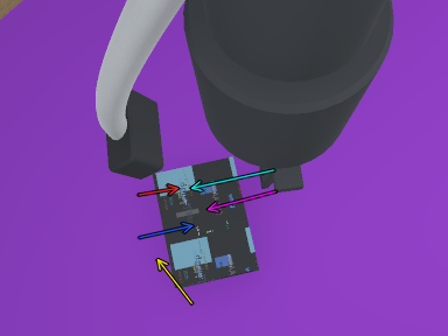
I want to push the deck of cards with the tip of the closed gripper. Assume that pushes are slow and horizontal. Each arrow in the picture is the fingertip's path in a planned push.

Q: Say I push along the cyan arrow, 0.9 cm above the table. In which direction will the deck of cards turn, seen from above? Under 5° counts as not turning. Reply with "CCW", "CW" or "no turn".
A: CCW
